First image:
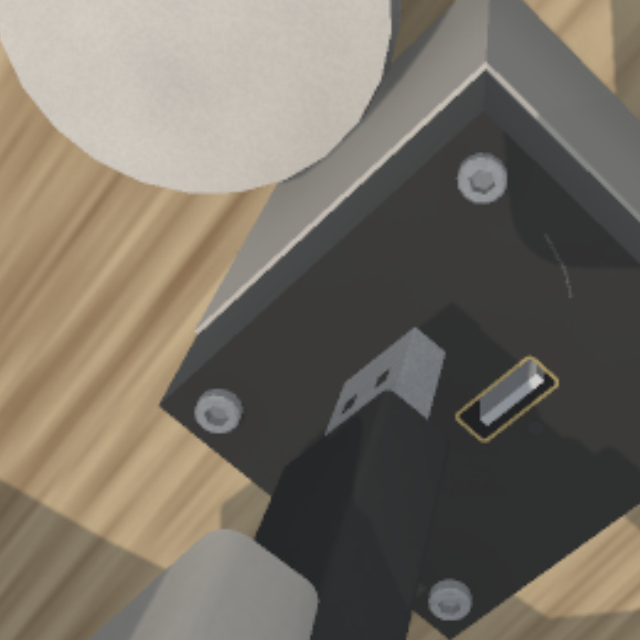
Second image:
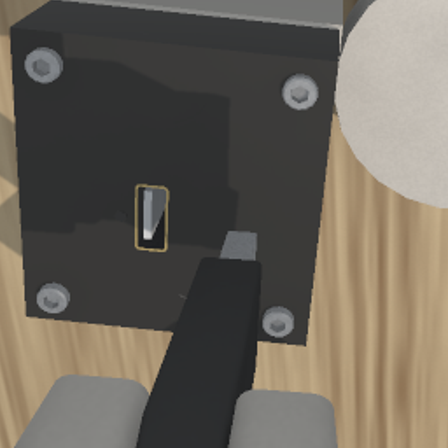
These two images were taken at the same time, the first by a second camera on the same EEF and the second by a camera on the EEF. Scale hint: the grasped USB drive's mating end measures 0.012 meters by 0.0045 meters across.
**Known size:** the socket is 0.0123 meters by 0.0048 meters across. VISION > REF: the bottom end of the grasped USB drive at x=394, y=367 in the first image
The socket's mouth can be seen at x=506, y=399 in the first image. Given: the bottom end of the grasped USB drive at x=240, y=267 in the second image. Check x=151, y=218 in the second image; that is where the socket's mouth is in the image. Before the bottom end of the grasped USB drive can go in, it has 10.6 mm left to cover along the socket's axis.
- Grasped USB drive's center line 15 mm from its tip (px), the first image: x=358, y=476
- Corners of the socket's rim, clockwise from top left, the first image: x=457, y=416, x=530, y=357, x=557, y=382, x=484, y=440
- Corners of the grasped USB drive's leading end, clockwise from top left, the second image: x=228, y=230, x=257, y=232, x=253, y=303, x=224, y=301
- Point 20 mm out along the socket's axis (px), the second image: x=112, y=301
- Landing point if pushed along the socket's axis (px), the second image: x=250, y=225
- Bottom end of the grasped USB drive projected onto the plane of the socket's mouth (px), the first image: x=404, y=314

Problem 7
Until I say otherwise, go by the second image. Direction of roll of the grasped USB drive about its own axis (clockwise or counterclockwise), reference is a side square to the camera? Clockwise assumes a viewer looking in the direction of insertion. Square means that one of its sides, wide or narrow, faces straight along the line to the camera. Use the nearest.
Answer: Counterclockwise

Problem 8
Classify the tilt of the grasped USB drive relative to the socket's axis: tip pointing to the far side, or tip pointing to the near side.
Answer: Far side

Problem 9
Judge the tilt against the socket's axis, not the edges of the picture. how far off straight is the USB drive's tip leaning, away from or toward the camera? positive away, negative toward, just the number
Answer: +9°

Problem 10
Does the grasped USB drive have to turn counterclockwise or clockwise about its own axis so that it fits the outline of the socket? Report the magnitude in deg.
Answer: 2° clockwise
